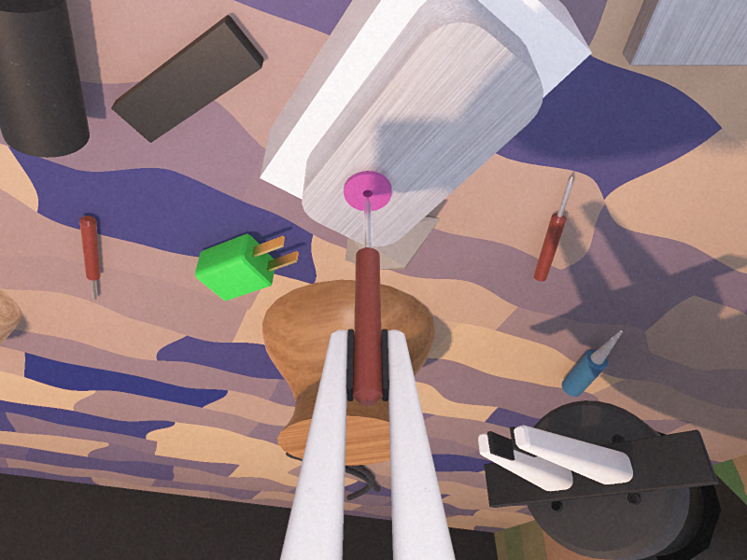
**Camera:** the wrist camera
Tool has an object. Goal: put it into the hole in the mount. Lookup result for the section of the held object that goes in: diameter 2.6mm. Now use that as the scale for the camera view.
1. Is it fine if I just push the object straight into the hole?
Yes. It's lined up and straight, so push it straight in.
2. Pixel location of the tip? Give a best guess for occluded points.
(367, 197)
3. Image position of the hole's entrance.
(367, 193)
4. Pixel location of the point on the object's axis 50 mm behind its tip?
(367, 323)
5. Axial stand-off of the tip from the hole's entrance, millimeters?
2 mm
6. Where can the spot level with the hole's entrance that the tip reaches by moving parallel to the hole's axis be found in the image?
(367, 193)
